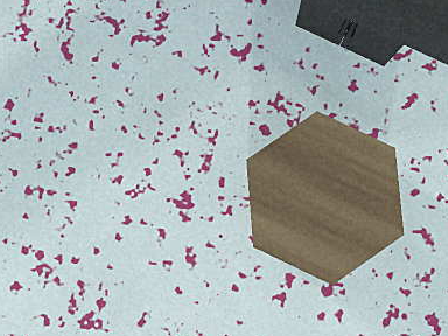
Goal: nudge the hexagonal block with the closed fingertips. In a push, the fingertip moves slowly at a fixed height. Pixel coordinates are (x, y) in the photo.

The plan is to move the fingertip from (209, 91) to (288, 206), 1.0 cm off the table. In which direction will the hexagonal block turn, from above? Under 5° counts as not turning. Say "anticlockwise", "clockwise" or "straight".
anticlockwise
